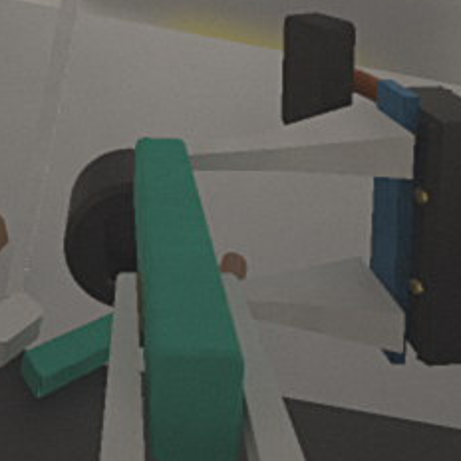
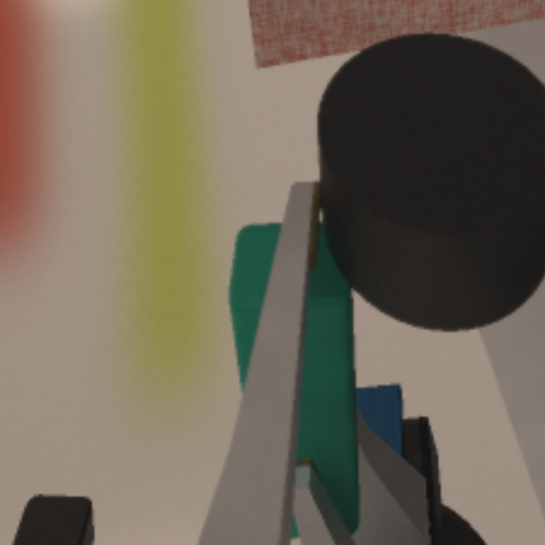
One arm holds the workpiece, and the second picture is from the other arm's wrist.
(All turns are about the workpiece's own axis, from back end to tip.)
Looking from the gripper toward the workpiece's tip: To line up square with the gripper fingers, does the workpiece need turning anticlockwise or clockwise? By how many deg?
Anticlockwise, 2.1°
